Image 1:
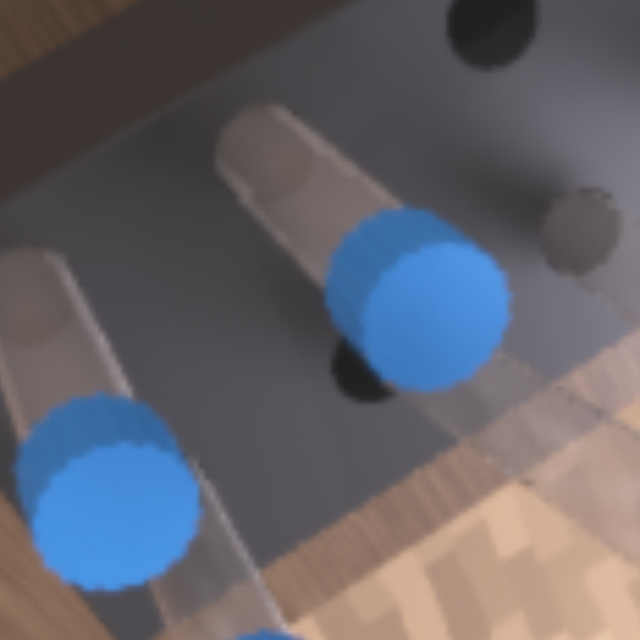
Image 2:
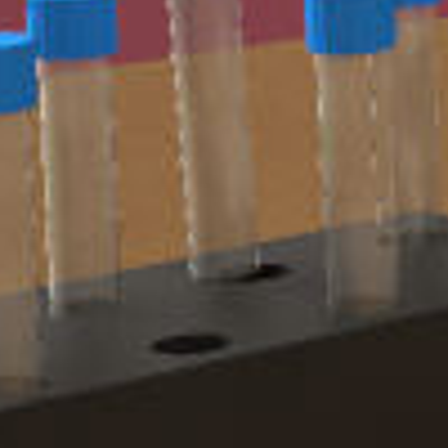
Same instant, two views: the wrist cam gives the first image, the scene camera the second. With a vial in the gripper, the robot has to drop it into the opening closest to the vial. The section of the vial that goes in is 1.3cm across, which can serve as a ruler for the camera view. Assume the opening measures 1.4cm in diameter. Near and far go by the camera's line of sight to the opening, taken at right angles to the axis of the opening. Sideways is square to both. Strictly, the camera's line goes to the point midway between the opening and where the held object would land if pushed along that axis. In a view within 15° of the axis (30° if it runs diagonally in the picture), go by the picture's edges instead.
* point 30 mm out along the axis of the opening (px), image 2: (247, 117)
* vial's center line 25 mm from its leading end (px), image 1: (492, 402)
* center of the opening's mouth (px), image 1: (376, 360)
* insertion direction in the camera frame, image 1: [-0.39, -0.39, 0.84]
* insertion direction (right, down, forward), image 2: [0.04, 1.00, 0.07]
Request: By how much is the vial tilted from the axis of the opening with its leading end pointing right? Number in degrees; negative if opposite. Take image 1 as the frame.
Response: -6
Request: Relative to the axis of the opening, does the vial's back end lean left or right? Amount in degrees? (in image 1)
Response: 6° right
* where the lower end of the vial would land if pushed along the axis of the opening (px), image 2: (226, 276)
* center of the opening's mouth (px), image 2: (254, 272)
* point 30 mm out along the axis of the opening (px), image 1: (458, 451)
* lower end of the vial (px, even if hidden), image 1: (413, 351)
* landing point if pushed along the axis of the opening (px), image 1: (411, 349)
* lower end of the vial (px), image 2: (226, 271)
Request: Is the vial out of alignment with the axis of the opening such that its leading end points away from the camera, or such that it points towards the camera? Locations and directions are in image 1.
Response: away
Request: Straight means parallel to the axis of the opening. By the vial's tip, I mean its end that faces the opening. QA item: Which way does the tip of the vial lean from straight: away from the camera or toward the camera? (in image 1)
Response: The tip leans 4° away from the camera.
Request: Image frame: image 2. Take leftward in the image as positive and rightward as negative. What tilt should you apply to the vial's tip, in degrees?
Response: 2°
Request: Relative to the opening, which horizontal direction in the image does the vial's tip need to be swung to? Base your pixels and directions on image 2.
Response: Left
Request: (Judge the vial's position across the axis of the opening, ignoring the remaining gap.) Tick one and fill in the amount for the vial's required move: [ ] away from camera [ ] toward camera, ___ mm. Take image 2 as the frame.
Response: Away from camera, 1 mm
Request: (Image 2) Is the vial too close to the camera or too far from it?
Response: Too close
